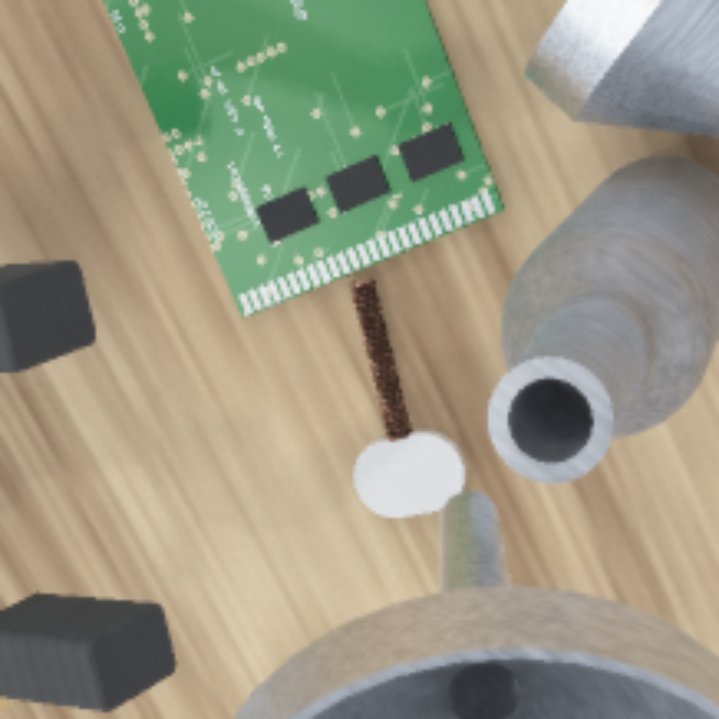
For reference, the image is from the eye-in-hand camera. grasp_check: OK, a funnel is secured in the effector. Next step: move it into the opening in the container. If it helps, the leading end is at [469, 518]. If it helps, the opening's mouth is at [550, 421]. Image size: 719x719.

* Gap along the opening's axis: 0.9 mm
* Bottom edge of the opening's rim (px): [548, 463]
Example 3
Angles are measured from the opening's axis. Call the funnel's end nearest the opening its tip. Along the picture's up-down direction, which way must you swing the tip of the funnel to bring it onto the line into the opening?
Downward
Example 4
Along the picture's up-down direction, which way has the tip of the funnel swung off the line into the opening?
Upward
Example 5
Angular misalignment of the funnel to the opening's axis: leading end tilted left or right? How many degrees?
Left, 13°
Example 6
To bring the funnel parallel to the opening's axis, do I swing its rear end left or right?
Left
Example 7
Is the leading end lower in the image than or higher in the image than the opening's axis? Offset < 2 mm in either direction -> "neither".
Lower
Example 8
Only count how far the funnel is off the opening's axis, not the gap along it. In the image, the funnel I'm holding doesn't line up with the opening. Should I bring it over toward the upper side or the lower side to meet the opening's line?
upper
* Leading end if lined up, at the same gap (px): [548, 423]
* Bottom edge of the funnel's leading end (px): [468, 545]
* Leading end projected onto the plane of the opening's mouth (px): [471, 515]
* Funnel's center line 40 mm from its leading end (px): [482, 680]
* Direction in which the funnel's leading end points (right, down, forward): [-0.01, -0.52, 0.86]
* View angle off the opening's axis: 17°
